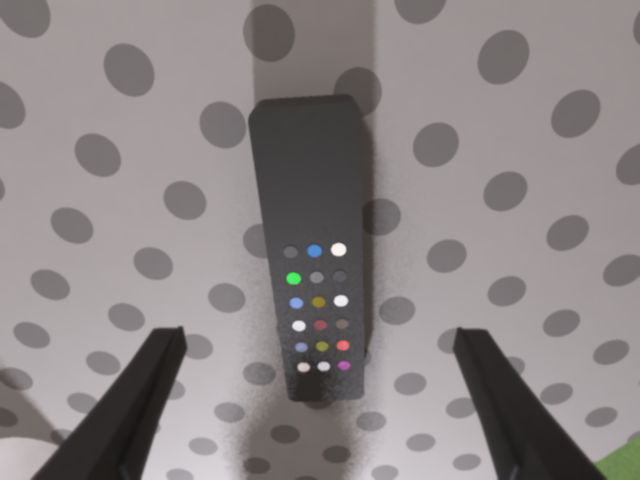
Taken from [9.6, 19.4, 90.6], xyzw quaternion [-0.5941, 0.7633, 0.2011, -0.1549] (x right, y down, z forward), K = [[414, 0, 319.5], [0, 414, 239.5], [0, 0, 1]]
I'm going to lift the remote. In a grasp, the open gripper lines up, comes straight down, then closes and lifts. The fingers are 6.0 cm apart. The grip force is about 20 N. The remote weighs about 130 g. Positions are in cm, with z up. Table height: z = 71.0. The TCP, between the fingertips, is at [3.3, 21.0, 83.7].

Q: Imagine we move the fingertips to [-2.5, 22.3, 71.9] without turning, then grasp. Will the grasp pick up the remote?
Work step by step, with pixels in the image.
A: Open fingertips: [267, 268] and [378, 268]
Their height above the table: 0.9 cm
Way in: clear.
The fingers overlap it by 1.1 cm from their tips.
Width at the pads: 4.7 cm
Once gripped, the pads press on it head-on.
Weight: about 130 g
Center of mass: [317, 273], 0.3 cm horizontally from the middle of where it's gripped
The pads can hold that.
Answer: Yes

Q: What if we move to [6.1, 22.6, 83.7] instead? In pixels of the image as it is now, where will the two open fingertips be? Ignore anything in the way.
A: [50, 250] and [356, 251]

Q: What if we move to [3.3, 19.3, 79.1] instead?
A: [274, 226] and [465, 227]
